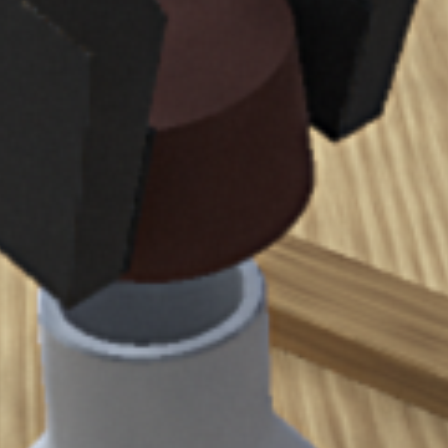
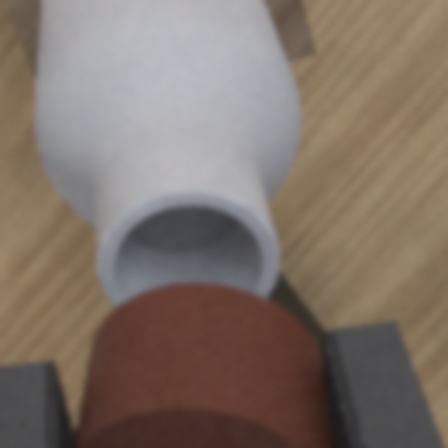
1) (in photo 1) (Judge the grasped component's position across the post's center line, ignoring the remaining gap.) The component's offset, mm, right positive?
3.0 mm
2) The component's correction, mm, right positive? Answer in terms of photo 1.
-3.0 mm
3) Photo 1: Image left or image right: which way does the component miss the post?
Image right
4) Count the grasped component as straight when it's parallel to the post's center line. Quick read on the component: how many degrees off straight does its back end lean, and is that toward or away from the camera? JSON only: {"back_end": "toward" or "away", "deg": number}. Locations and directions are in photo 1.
{"back_end": "toward", "deg": 7}
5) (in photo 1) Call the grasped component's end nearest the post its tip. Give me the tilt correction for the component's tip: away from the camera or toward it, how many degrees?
Toward the camera, 7°
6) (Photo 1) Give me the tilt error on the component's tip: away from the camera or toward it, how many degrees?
Away from the camera, 7°
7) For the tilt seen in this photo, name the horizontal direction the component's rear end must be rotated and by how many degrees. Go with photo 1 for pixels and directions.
Right, 6°
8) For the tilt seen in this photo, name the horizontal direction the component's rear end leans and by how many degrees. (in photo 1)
Left, 6°
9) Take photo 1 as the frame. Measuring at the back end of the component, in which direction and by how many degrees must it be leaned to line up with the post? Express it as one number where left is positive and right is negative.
-6°
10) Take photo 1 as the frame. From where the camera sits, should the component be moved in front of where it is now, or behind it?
behind
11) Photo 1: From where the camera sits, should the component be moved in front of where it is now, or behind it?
behind
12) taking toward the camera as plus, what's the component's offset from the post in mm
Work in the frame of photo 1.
+3.0 mm
